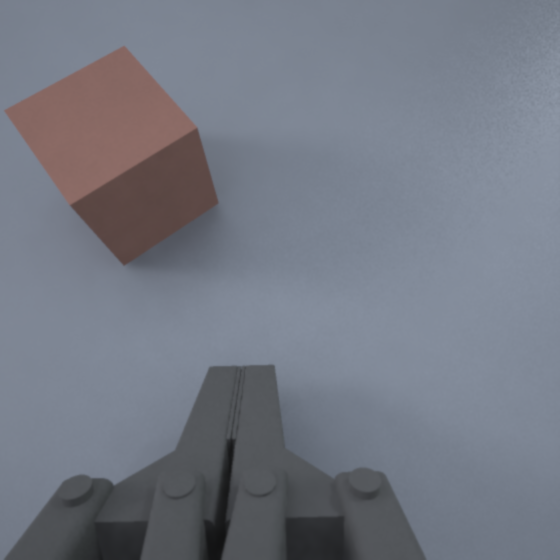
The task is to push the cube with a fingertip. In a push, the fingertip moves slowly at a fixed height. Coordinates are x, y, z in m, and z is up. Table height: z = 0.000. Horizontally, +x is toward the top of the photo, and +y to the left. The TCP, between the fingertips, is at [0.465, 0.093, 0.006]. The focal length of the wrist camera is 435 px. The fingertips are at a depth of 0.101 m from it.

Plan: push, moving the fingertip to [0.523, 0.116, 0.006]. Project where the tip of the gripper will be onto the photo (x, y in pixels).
[168, 182]

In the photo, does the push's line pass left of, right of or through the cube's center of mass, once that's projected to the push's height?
Right of it

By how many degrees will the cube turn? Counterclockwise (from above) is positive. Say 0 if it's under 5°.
18

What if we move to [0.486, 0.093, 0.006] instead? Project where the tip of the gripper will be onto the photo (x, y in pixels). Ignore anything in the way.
[246, 306]
